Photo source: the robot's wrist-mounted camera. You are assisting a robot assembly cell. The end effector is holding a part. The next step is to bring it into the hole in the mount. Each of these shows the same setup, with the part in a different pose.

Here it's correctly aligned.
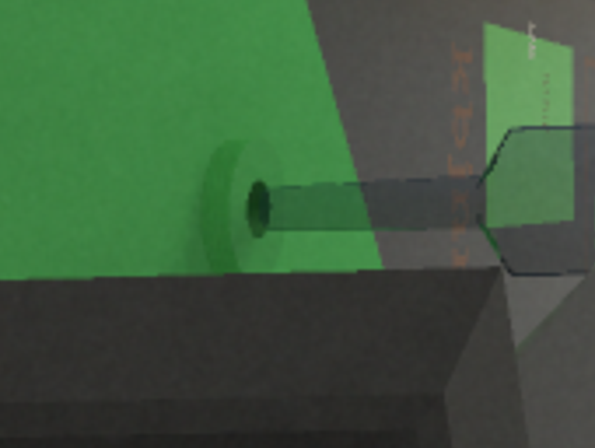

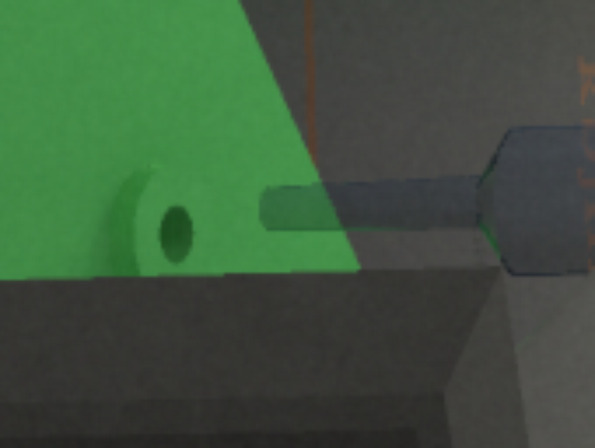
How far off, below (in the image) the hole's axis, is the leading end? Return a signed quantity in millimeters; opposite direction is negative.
-1.9

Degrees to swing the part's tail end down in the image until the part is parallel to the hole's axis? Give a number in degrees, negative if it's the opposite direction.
-2

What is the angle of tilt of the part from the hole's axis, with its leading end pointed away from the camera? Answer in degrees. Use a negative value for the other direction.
-8

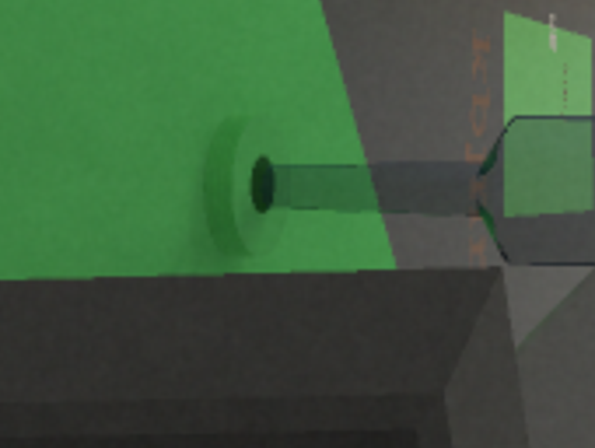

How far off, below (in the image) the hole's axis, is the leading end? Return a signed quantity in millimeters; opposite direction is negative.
0.2

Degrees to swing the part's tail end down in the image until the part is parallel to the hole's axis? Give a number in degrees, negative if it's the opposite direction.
-2

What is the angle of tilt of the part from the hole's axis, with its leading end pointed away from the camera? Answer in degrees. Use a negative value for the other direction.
0
